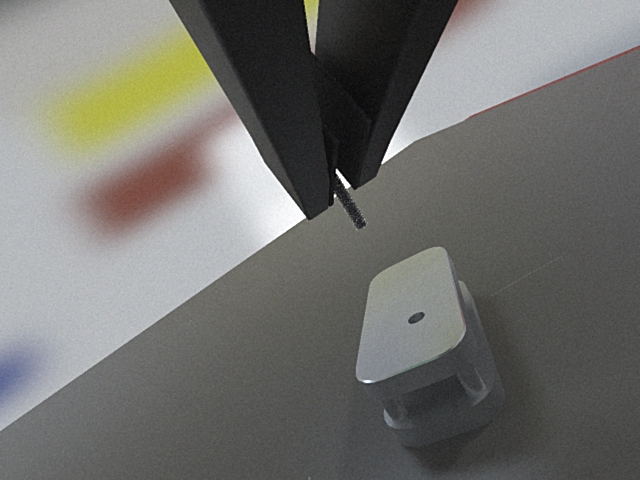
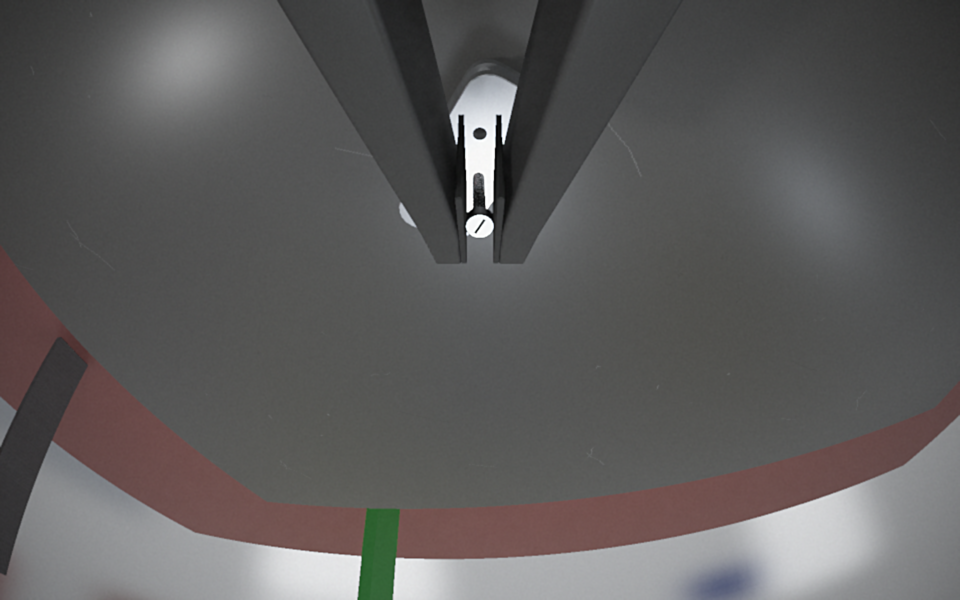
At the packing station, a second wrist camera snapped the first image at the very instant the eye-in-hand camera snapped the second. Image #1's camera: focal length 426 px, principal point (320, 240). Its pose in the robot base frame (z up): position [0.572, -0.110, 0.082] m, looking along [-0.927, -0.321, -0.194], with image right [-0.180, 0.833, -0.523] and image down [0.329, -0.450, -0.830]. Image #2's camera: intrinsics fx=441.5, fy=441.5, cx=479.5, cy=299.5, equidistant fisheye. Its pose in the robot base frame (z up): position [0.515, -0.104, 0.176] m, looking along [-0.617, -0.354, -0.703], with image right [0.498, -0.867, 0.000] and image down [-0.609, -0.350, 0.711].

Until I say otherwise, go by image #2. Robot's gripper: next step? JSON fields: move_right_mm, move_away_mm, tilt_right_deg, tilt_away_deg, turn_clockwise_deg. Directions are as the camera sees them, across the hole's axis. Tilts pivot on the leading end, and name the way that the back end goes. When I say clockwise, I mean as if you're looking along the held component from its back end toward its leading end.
{"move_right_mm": 0.4, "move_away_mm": -0.6, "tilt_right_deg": -1, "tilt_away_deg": 2, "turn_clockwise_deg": 0}
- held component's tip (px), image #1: (362, 226)
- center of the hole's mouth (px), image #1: (416, 317)
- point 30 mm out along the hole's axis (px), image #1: (365, 234)
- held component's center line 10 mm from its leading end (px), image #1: (344, 197)
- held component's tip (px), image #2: (478, 177)
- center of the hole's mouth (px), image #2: (479, 133)
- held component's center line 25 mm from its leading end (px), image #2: (479, 221)
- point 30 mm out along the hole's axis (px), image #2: (479, 172)
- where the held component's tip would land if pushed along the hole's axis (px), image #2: (478, 135)
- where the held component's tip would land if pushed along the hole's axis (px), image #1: (416, 316)
